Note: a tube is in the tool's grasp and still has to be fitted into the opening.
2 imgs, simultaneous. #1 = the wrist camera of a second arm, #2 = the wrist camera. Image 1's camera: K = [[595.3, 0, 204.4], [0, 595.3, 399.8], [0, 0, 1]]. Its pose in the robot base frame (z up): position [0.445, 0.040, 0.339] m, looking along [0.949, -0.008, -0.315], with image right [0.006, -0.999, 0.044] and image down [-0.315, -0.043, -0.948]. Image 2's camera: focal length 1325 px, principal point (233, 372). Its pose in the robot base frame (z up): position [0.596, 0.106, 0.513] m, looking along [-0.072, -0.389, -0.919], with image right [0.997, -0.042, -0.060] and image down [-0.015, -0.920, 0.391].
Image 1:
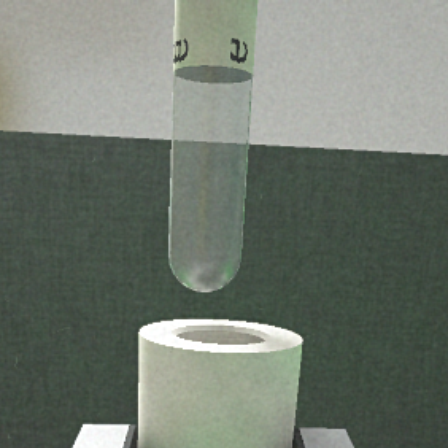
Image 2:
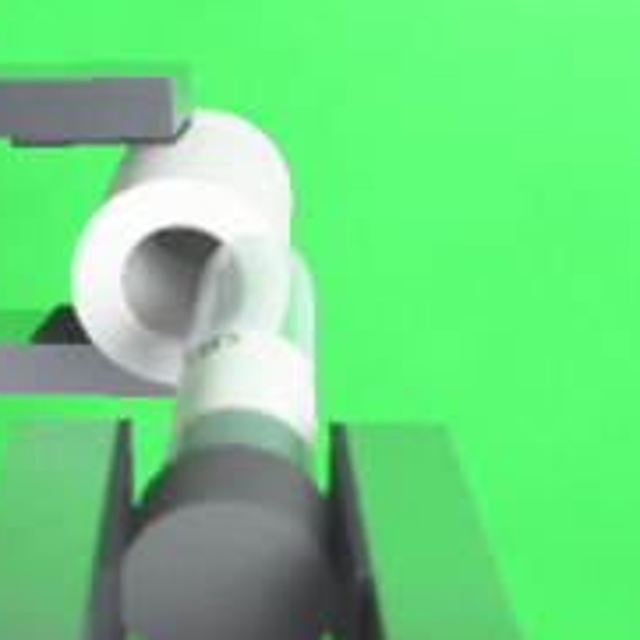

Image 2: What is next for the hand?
Shift the tube 11.7 mm left and 6.9 mm away from the camera. Then guide it straight in.
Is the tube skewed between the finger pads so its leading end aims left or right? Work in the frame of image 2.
right
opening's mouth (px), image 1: (220, 334)
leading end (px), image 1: (203, 291)
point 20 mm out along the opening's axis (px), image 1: (226, 238)
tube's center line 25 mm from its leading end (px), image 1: (208, 177)
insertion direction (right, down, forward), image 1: [-0.05, 0.95, 0.30]
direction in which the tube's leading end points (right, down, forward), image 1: [-0.05, 0.95, 0.30]
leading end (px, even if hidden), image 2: (257, 273)
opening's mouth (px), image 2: (179, 285)
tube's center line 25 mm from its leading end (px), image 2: (251, 332)
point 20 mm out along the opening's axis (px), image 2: (168, 330)
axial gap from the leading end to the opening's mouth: 7.4 mm
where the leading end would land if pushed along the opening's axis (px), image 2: (258, 258)
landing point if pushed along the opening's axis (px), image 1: (201, 322)
